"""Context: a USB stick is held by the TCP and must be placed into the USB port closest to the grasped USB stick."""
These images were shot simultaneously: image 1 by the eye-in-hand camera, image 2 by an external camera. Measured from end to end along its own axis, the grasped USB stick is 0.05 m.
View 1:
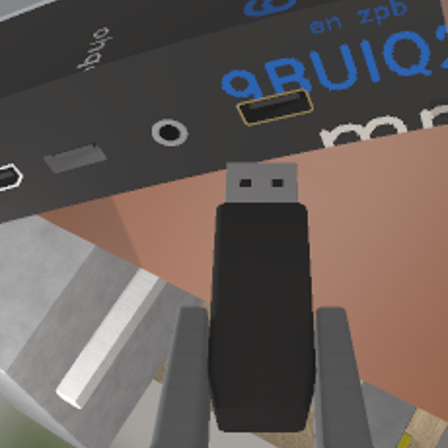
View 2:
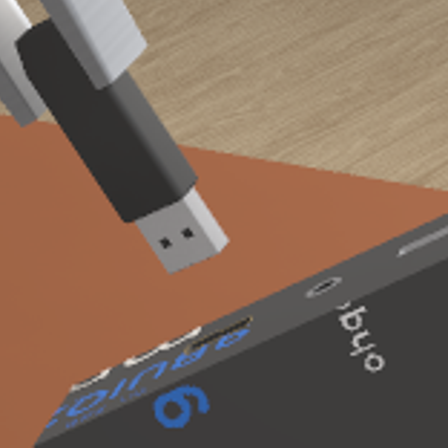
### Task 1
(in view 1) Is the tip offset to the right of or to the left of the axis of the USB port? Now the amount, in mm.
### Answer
1.9 mm left
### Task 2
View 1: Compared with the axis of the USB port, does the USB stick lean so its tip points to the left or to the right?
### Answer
Left
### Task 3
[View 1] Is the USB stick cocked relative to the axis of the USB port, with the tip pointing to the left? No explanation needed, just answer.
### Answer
Yes
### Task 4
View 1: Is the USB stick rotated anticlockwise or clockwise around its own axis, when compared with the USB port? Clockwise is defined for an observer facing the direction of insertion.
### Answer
Clockwise
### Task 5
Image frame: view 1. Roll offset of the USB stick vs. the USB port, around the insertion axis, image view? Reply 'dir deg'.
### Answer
cw 19
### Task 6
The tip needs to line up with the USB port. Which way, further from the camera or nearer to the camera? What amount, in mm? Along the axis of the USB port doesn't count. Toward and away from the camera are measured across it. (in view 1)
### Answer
3.3 mm nearer
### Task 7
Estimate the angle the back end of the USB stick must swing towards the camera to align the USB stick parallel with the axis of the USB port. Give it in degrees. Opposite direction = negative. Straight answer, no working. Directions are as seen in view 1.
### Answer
-6
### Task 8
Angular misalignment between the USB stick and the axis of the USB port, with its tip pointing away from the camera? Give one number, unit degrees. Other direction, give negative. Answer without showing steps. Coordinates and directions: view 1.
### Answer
6
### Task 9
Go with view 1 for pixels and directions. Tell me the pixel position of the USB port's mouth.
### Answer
[275, 107]
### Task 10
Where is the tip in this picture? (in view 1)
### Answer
[261, 171]
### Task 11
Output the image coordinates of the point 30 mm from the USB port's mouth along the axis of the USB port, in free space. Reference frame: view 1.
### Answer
[270, 234]
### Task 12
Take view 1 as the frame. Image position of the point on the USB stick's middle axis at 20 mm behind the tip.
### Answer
[261, 254]
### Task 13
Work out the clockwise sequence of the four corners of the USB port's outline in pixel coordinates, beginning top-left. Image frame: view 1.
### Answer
[238, 105], [304, 89], [312, 109], [247, 124]
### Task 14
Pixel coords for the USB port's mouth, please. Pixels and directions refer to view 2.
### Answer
[218, 335]
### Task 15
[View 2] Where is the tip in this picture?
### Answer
[199, 258]
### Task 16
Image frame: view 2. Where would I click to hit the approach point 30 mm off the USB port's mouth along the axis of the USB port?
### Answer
[137, 185]
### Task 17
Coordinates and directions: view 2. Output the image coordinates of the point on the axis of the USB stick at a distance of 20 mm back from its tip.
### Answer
[137, 164]
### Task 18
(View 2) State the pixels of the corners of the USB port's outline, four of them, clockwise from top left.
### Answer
[190, 344], [251, 316], [246, 325], [184, 354]
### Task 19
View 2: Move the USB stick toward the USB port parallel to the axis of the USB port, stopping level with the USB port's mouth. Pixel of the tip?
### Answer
[235, 324]
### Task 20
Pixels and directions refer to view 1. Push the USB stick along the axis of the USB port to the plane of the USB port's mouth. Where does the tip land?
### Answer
[264, 120]
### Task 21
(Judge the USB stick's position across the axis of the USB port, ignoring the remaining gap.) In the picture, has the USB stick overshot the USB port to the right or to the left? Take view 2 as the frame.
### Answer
It has overshot to the right.
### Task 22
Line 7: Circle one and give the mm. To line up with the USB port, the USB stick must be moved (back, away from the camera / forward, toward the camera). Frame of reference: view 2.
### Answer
Forward, toward the camera, 1.4 mm
